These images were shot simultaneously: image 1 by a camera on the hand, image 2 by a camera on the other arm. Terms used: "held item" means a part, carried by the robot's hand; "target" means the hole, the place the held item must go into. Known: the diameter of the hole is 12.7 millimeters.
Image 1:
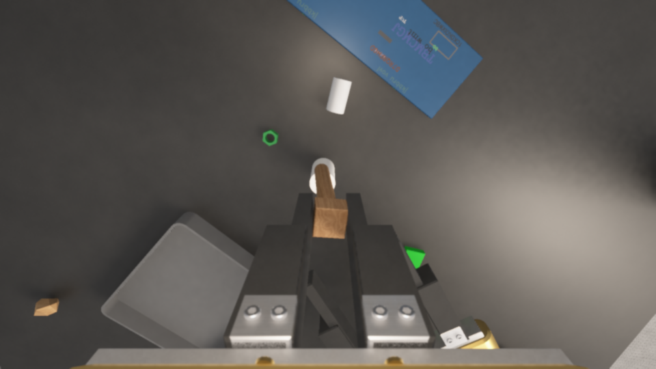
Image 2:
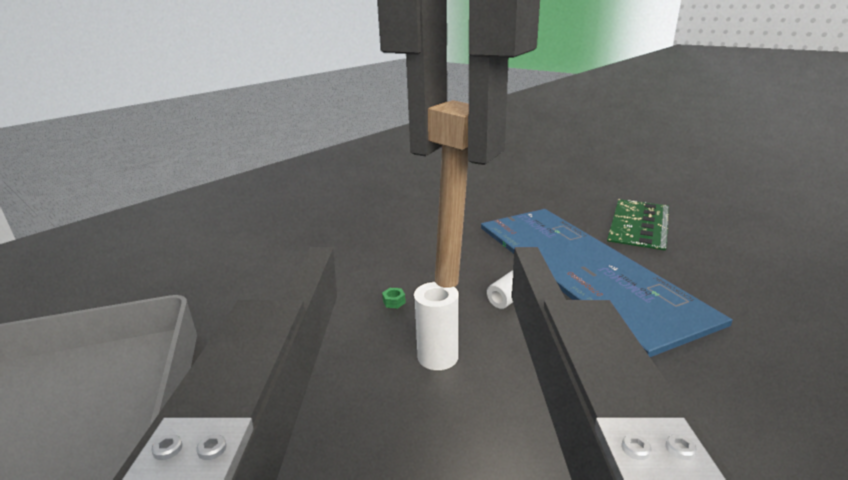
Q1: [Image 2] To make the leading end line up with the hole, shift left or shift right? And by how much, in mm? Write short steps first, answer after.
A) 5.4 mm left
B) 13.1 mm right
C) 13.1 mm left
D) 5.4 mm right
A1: Leading end at (446, 281), hole at (436, 294)
Gap along the axis ≈ 0.6 mm
Pushed straight in, it lands at (446, 282)
Its miss has a component of 10.4 px right
Scale that way ≈ 1.94 px/mm
Offset = 10.4 / 1.94 = 5.4 mm
Final answer: A

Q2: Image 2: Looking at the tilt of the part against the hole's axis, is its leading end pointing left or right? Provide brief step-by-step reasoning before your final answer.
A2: Leading end at (446, 281)
50 mm back along its center line: (452, 194)
If it were straight, that would be at (445, 192)
The difference has a component of 7.1 px right
At about 2.1 px/mm, that's 7.1 / 2.1 = 3.4 mm
Its rear end leans asin(3.4 / 50) = 4° that way, so its leading end points left
Final answer: Left

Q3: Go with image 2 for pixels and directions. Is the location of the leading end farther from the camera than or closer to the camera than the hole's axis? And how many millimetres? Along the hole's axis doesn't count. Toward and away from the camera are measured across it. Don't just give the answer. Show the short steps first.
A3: Image 2: leading end at (446, 281), hole at (436, 294)
Image 1: leading end at (321, 170), hole at (322, 183)
Let g be the gap along the axis, d the offset away from image 2's camera, and s the offset to the right in image 2
s ≈ 5.4 mm
In image 2 it looks 6.6 mm out along the axis: 0.83 g + 0.55 d - 0.01 s = 6.6
In image 1 it looks -11.0 mm out along the axis: 0.37 g - 0.78 d - 0.5 s = -11.0
Solving: g = 0.7 mm, d = 11.0 mm
Final answer: Farther, 11.0 mm

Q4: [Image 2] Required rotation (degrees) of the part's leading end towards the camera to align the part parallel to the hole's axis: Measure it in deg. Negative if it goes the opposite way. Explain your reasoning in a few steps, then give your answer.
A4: Leading end at (446, 281)
50 mm back along its center line: (452, 194)
If it were straight, that would be at (445, 192)
The difference has a component of 1.7 px closer to the camera
At about 0.79 px/mm, that's 1.7 / 0.79 = 2.2 mm
Its rear end leans asin(2.2 / 50) = 3° that way, so its leading end points farther from the camera
Final answer: 3
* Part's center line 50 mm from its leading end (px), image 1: (325, 194)
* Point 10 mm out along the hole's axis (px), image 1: (322, 188)
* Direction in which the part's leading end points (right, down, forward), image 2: [-0.03, 0.87, 0.50]
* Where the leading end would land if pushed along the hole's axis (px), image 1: (321, 170)

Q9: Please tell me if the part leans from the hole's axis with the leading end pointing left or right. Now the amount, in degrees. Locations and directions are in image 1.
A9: Left, 5 deg

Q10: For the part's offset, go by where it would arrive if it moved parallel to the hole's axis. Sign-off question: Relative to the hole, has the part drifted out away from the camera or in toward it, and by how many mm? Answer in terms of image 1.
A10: In toward the camera, 12.1 mm
